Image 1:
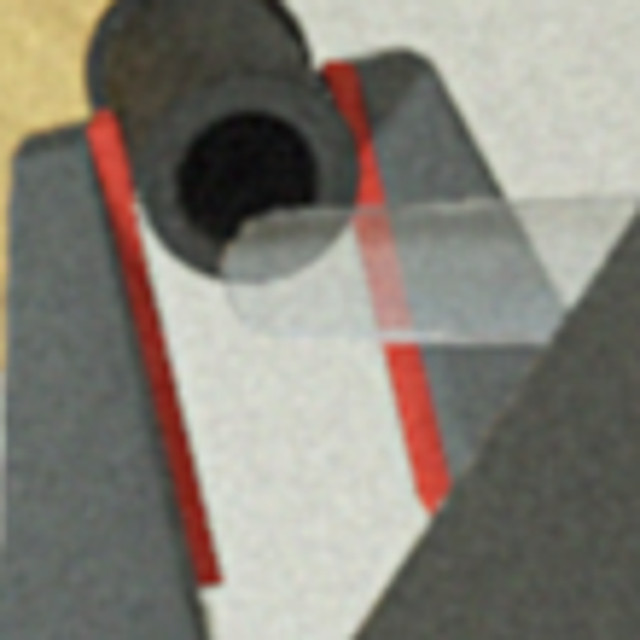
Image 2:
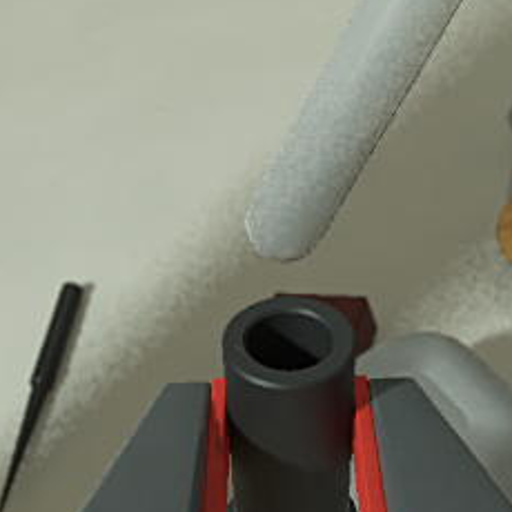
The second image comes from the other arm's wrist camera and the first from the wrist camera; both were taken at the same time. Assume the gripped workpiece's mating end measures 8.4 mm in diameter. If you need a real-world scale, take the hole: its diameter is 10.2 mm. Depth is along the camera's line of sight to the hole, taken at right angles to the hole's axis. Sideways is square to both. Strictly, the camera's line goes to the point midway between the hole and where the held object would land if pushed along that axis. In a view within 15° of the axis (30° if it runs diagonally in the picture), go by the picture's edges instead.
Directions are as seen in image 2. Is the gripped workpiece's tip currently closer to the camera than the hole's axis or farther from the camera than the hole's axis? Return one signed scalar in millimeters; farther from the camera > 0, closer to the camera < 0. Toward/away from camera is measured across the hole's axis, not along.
-2

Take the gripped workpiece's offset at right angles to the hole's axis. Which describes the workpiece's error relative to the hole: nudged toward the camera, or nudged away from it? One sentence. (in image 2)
It's nudged toward the camera.

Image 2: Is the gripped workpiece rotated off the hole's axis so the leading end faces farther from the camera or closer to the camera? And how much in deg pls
Closer, 10 degrees

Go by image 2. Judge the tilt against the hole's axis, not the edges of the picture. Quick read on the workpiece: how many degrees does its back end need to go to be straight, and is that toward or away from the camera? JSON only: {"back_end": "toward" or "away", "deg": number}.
{"back_end": "toward", "deg": 10}

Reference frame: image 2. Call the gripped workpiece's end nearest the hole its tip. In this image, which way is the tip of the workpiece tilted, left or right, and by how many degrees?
Left, 28 degrees

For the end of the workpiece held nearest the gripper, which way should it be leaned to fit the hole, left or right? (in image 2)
left
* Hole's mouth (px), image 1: (251, 180)
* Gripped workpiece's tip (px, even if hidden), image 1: (254, 276)
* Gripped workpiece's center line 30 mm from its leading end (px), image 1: (527, 269)
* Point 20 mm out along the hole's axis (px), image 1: (288, 254)
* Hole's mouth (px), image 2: (288, 338)
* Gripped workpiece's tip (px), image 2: (268, 252)
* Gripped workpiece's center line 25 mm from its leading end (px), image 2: (383, 48)
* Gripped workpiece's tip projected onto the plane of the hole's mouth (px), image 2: (271, 352)
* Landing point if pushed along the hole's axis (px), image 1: (229, 218)

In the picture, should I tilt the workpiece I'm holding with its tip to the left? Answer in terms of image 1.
No

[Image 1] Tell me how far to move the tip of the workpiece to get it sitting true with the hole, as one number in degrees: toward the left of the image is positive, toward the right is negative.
-29°
